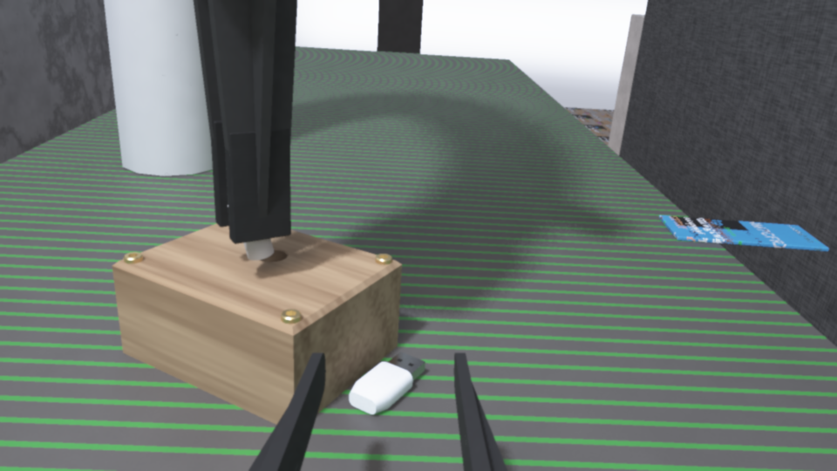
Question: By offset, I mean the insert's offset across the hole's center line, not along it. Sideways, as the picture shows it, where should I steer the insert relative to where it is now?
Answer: Further right
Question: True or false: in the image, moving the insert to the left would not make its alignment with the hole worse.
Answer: False
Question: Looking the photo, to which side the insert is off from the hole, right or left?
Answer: Left
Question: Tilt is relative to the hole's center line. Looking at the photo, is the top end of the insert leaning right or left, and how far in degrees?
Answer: Left, 12°
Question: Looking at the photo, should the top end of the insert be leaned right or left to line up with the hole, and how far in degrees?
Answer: Right, 12°
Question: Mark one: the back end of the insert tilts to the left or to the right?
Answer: left
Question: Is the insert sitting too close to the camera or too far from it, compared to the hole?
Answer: Too close
